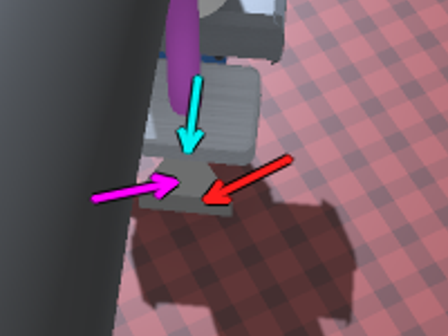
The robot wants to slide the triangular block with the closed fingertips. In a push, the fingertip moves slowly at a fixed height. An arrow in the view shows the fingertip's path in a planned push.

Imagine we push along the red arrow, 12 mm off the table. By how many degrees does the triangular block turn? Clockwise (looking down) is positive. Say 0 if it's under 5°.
34
